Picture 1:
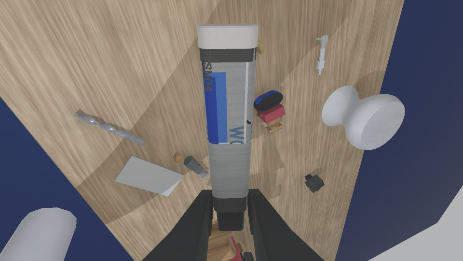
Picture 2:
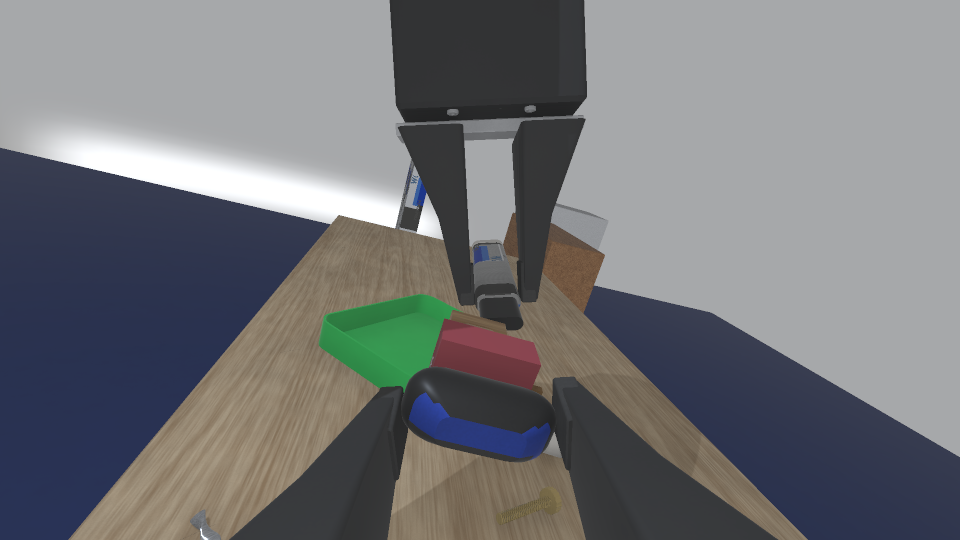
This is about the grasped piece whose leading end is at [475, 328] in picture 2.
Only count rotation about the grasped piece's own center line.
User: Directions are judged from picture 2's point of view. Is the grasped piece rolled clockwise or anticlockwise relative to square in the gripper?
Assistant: clockwise

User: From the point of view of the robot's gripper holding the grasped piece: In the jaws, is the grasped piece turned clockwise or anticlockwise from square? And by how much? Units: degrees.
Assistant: 20 degrees clockwise

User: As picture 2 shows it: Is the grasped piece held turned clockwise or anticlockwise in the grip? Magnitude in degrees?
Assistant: 20 degrees clockwise

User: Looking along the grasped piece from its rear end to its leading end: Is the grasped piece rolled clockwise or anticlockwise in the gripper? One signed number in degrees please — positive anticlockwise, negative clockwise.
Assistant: -20
